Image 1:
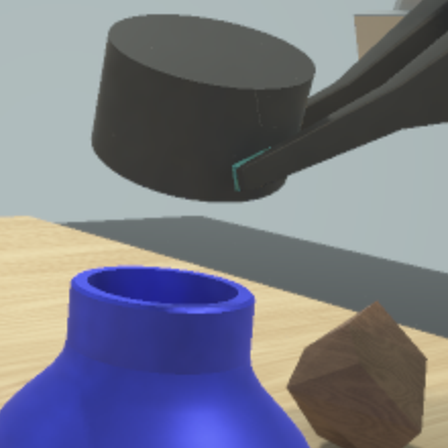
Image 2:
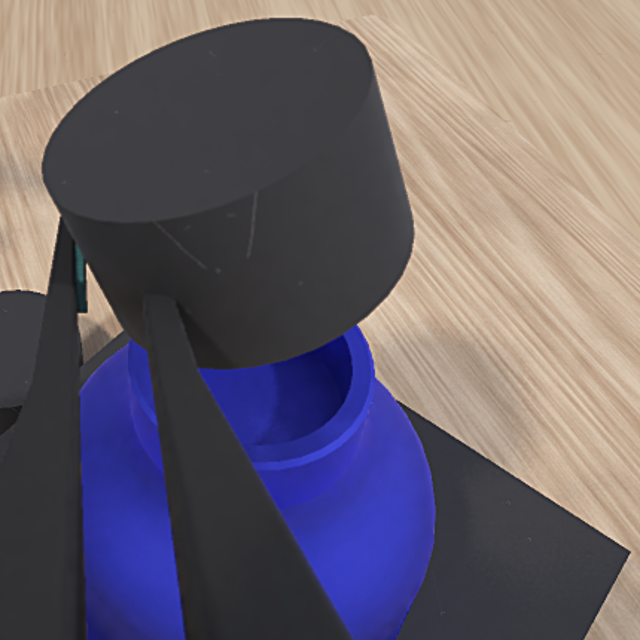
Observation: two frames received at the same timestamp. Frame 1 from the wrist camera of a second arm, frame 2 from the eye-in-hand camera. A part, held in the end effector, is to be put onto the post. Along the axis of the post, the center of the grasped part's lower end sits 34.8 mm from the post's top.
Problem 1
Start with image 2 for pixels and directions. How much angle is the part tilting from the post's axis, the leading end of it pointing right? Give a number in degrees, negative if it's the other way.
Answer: 20

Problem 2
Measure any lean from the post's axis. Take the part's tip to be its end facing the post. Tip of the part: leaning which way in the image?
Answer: Right

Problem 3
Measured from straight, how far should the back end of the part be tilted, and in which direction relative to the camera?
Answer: 4°, toward the camera

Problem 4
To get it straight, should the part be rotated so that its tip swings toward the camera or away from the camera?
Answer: Away from the camera

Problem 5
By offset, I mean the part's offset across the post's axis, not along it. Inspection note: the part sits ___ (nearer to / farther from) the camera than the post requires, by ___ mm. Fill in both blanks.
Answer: Nearer to, 4.3 mm

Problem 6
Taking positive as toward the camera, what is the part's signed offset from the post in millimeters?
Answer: +4.3 mm
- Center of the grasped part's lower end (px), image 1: (188, 154)
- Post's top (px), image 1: (162, 285)
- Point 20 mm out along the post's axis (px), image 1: (168, 210)
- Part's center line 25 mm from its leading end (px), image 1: (207, 65)
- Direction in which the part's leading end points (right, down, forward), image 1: [-0.13, 0.89, 0.44]
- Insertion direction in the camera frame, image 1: [-0.07, 0.99, 0.10]
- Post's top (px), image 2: (249, 354)
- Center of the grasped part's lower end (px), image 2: (253, 250)
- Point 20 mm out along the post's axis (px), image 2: (255, 289)
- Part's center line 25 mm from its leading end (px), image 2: (206, 132)
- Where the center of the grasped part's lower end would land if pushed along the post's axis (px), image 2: (242, 372)
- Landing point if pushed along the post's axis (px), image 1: (178, 285)

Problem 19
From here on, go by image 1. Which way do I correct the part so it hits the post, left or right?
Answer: left

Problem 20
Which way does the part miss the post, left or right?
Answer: right
